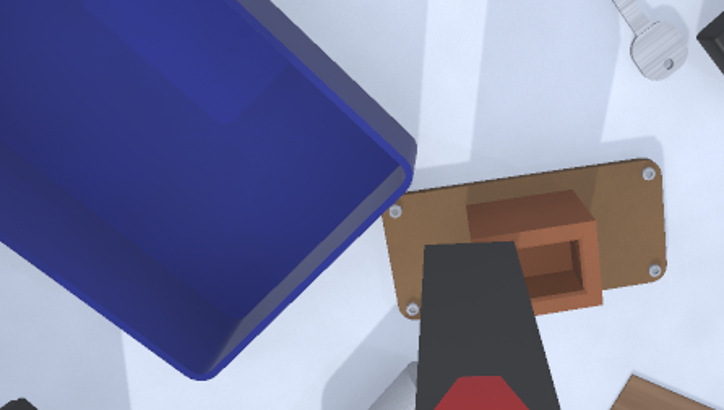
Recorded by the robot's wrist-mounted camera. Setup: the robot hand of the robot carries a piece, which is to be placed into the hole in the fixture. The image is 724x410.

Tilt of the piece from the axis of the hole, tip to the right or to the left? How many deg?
Right, 1°
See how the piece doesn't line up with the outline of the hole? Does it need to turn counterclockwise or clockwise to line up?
counterclockwise
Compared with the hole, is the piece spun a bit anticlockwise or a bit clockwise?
clockwise
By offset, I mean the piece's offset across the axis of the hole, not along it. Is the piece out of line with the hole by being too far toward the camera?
Yes
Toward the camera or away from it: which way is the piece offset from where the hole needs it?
Toward
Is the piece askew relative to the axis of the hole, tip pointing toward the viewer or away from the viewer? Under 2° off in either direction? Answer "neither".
Toward
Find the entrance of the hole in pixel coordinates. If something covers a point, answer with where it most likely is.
[538, 273]
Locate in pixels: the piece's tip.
[469, 266]
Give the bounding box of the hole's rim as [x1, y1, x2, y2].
[491, 240, 584, 305]
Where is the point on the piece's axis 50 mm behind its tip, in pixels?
[479, 359]
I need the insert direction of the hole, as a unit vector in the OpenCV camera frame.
[-0.11, -0.24, 0.96]
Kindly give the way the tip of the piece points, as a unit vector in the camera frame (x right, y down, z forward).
[-0.11, -0.30, 0.95]
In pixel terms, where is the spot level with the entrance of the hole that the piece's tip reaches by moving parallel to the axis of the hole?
[469, 261]
